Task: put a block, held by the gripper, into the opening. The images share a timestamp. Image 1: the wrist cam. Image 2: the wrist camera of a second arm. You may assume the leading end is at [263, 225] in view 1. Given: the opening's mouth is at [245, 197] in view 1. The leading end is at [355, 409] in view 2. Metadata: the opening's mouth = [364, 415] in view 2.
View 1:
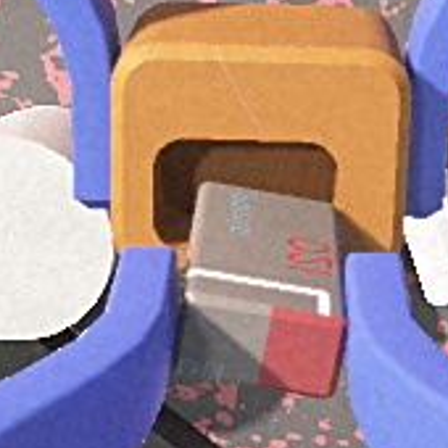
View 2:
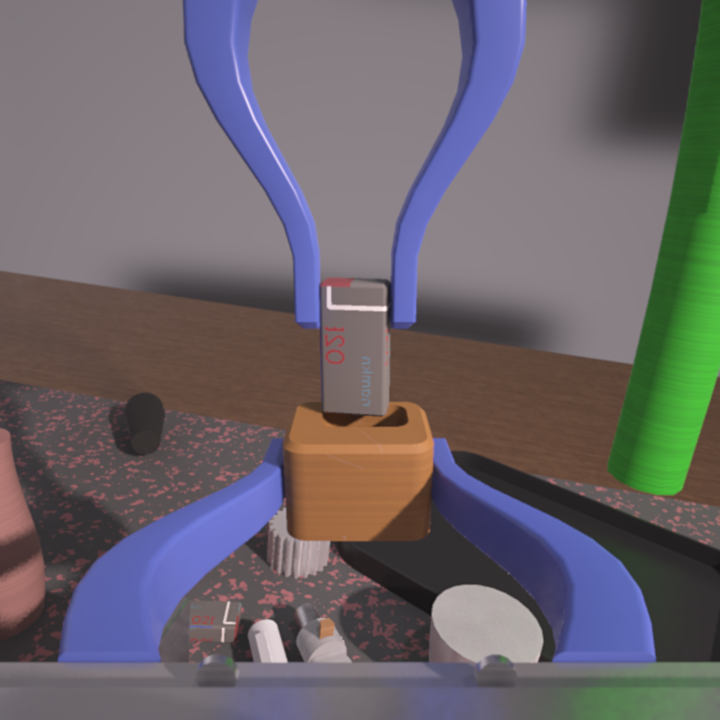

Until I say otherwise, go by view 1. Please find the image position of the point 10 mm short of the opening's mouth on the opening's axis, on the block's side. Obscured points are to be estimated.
[242, 225]
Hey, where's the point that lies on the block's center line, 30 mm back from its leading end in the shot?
[259, 326]
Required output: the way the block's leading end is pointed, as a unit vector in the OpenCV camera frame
[0.00, -0.28, 0.96]
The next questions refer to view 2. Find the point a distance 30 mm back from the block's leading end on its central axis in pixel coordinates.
[355, 301]
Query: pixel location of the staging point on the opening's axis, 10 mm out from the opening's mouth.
[364, 380]
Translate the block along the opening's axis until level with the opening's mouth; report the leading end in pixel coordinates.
[355, 410]
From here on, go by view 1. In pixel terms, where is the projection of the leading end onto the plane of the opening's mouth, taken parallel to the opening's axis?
[263, 224]
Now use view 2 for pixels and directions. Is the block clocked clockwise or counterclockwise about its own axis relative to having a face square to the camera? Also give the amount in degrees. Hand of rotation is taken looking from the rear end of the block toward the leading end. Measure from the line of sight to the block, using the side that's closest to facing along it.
clockwise, 10°
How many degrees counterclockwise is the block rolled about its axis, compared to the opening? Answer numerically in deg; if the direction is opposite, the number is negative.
-9
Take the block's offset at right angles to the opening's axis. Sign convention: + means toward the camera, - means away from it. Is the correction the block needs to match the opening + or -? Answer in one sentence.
The correction is +.
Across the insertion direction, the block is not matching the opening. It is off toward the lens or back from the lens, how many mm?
Back from the lens, 4 mm.
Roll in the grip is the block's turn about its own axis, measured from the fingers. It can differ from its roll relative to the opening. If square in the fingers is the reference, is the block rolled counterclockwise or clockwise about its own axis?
clockwise
